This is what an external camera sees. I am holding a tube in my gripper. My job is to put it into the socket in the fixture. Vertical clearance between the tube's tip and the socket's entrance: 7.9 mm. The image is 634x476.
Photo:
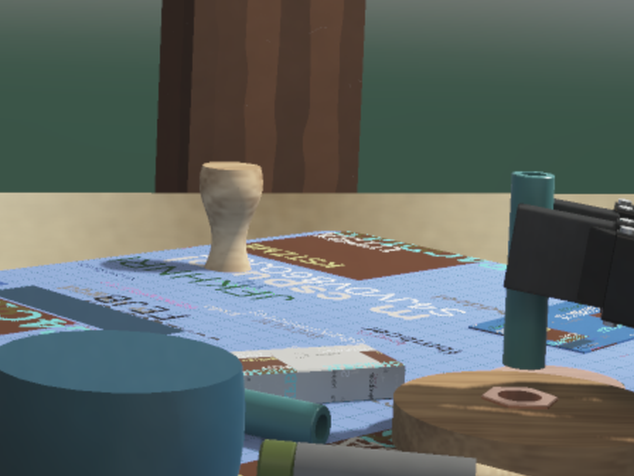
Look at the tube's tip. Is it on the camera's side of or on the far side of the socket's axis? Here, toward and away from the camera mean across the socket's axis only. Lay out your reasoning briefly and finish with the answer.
Tip at (523, 364), socket at (519, 395)
Gap along the axis ≈ 7.9 mm
Pushed straight in, it lands at (522, 388)
Its miss has a component of 7.4 px away from the camera
Scale that way ≈ 0.78 px/mm
Offset = 7.4 / 0.78 = 9.5 mm
Answer: Far side
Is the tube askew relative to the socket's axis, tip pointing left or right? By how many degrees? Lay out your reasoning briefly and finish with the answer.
Tip at (523, 364)
50 mm back along its center line: (531, 212)
If it were straight, that would be at (531, 212)
The difference has a component of 0.0 px right
At about 3.15 px/mm, that's 0.0 / 3.15 = 0.0 mm
Its top leans asin(0.0 / 50) = 0° that way
Answer: 0°
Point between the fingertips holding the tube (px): (512, 238)
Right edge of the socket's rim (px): (542, 397)
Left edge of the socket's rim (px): (497, 393)
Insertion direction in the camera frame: [-0.04, 1.00, 0.06]
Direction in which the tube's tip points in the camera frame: [-0.04, 1.00, 0.06]
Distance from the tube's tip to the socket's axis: 9.6 mm
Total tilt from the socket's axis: 0°
